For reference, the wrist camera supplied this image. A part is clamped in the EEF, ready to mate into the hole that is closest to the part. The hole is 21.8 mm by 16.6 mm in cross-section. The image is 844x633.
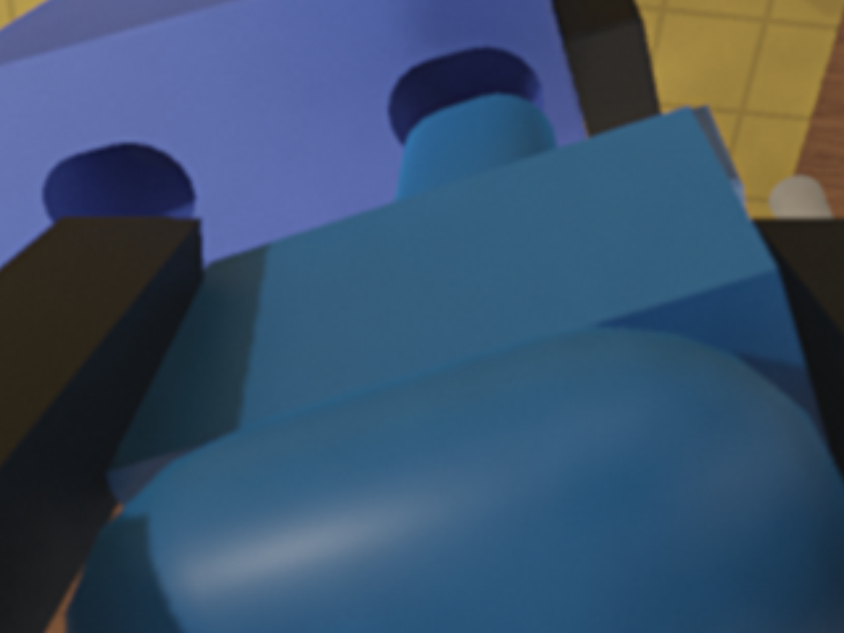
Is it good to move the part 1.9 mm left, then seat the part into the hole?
No. Roll the part 4 degrees clockwise, as seen from its tail end. Then make that move, and push it straight in.
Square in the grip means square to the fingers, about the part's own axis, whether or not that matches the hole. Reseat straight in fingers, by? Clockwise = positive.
+21°
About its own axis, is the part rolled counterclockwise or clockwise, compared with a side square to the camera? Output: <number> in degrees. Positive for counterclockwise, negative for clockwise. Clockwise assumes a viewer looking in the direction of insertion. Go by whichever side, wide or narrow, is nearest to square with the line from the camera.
+21
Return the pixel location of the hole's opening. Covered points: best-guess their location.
[466, 107]
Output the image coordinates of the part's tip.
[479, 149]
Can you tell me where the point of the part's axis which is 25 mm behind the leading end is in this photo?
[478, 278]
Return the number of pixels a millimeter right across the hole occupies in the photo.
7.3
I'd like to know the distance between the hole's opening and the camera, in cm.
11.3 cm
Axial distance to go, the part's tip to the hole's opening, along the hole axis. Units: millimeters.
11.8 mm
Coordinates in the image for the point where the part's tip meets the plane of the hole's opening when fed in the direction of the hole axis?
[480, 107]
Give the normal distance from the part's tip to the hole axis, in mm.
1.9
